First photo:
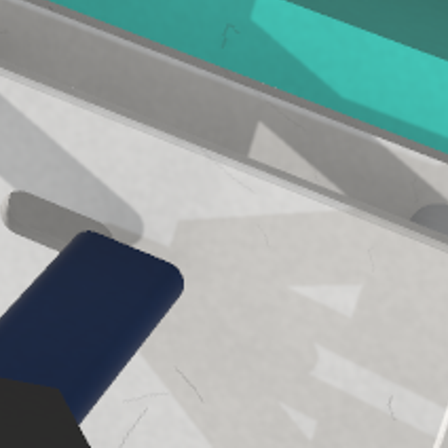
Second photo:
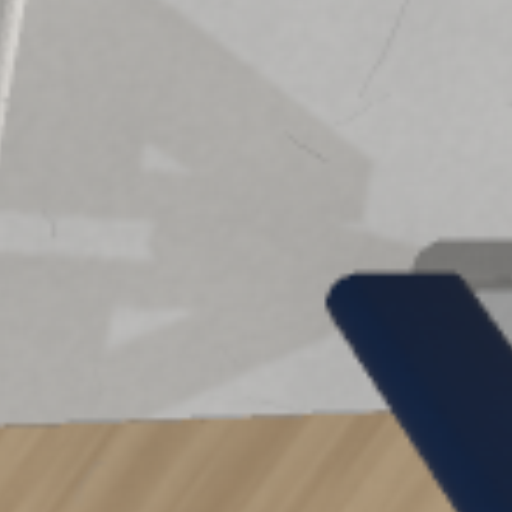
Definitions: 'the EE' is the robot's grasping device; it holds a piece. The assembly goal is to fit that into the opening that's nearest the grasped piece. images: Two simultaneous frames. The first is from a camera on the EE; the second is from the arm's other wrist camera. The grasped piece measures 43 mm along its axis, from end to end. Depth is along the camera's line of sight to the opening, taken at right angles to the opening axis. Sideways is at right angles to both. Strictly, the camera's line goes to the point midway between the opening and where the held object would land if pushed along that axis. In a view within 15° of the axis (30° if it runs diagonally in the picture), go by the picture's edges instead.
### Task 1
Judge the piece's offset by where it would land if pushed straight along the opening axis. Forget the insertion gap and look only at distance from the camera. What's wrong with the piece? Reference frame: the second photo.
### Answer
Too close to the camera.
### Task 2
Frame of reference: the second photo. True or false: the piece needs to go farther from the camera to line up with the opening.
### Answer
True
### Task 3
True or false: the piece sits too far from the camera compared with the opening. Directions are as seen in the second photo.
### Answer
False
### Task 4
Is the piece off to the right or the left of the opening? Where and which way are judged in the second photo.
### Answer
It's off to the left.
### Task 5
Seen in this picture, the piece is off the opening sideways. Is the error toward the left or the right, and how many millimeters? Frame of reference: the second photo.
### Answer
Toward the left, 5.0 mm
